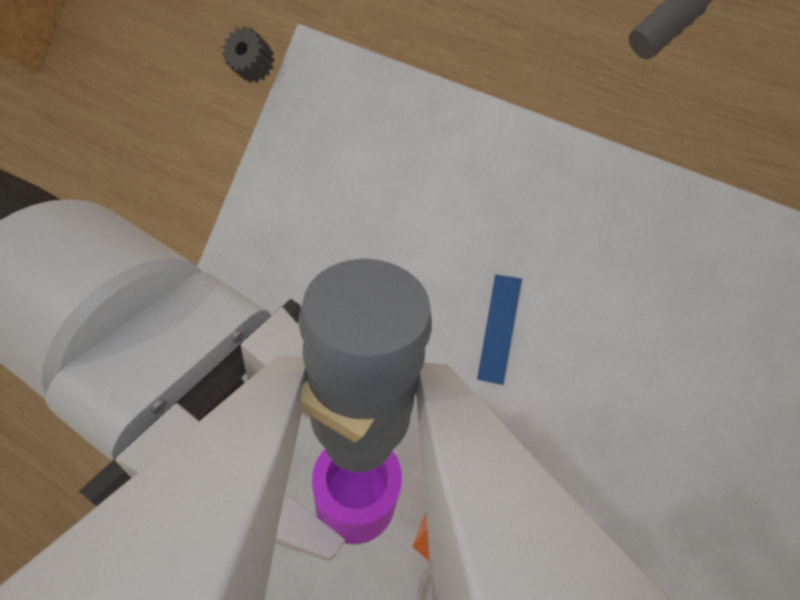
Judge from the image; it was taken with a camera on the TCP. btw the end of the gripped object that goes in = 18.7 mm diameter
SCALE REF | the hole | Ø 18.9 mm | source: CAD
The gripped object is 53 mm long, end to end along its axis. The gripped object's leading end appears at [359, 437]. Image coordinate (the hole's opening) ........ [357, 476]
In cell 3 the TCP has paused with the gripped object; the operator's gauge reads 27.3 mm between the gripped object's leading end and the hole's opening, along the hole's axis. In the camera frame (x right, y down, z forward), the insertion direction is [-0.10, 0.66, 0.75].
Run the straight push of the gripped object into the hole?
Yes. It's lined up and straight, so push it straight in.
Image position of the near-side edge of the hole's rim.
[355, 508]
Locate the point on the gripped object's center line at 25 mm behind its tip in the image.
[362, 388]
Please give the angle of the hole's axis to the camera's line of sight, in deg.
20
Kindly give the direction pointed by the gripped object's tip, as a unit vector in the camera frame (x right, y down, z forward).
[-0.10, 0.66, 0.75]
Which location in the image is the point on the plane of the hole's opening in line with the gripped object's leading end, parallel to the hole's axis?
[357, 476]
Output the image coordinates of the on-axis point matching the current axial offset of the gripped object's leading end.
[359, 437]
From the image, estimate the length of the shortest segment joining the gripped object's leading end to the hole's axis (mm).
0.1
